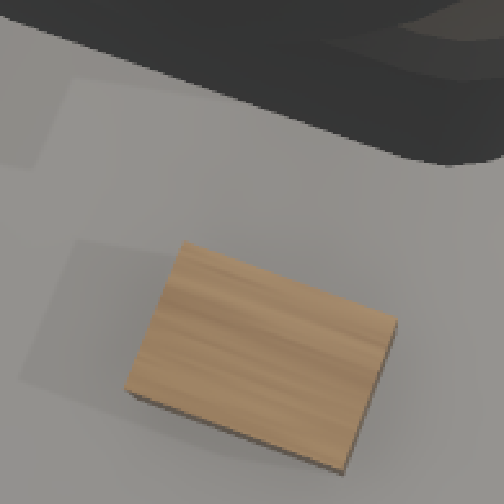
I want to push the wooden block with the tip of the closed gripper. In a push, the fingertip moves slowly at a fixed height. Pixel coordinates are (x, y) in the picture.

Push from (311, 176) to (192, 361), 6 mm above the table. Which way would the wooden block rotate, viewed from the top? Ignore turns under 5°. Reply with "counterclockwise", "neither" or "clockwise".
counterclockwise
